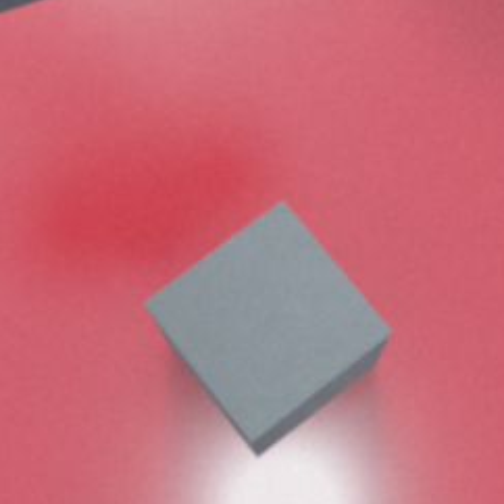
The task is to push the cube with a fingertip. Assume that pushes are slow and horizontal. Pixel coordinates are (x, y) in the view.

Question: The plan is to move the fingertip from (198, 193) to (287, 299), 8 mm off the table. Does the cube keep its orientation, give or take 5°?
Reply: No.
